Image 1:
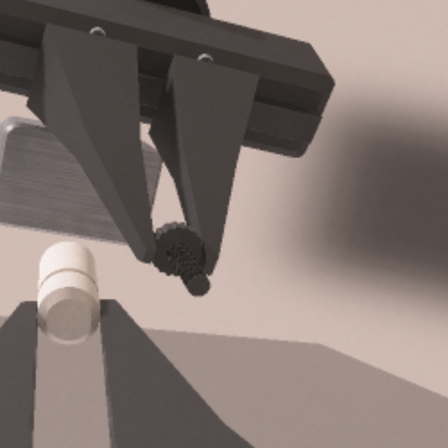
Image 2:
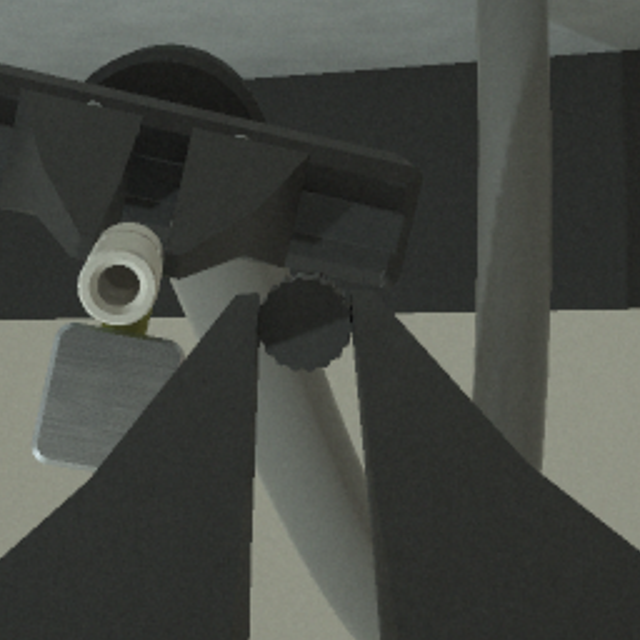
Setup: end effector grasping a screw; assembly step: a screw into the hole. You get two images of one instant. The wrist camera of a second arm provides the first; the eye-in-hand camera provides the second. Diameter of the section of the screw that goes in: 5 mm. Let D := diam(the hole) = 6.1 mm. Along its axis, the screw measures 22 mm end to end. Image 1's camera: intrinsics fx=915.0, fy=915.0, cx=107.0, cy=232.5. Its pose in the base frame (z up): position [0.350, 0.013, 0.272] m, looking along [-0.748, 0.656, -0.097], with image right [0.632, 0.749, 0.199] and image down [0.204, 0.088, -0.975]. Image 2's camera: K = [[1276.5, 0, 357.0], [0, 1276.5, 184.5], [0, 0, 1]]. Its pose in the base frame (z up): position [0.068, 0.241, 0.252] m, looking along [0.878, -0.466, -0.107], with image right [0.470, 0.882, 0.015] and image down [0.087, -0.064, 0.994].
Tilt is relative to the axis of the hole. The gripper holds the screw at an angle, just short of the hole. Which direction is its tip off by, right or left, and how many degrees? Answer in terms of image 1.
Right, 7 degrees
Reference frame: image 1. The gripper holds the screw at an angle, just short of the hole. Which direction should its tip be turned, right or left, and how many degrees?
Left, 7 degrees
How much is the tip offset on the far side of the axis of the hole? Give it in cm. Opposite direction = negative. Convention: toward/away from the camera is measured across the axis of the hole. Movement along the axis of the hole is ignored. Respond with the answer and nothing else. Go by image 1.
1.10
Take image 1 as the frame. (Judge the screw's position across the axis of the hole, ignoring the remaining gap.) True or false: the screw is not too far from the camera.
False
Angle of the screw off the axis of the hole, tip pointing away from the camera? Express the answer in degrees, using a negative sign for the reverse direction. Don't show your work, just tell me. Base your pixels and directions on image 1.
3
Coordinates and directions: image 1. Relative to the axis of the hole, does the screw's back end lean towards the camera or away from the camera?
Towards
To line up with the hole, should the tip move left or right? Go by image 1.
Left
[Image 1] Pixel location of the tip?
(199, 286)
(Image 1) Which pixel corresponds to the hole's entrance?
(67, 267)
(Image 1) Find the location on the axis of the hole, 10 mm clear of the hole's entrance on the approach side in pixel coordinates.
(67, 248)
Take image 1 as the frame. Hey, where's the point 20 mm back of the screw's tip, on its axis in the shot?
(175, 249)
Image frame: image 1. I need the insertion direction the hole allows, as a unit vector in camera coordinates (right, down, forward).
[0.05, 0.35, -0.94]
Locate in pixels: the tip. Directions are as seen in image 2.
(314, 288)
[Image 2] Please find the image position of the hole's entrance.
(118, 287)
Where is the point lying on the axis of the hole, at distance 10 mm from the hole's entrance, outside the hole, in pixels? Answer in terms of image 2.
(112, 302)
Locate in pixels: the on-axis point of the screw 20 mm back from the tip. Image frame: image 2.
(305, 321)
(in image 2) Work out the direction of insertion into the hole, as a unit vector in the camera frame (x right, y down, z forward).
[-0.11, -0.13, 0.99]
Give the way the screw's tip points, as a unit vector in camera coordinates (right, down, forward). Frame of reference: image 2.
[0.02, -0.13, 0.99]
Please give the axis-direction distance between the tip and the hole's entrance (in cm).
0.30 cm
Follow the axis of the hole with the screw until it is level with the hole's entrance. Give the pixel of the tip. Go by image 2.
(312, 283)
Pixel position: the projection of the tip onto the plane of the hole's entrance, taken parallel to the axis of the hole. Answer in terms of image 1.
(201, 292)
